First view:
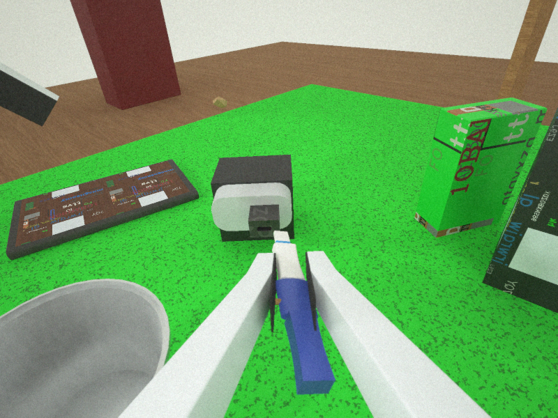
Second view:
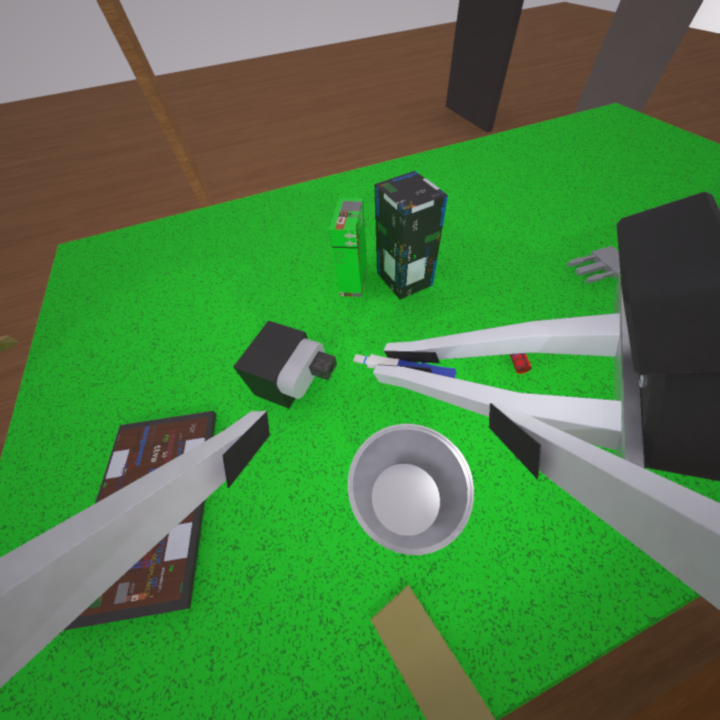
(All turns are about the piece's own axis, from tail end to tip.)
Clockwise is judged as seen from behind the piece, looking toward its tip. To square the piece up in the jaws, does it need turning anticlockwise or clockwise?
Anticlockwise
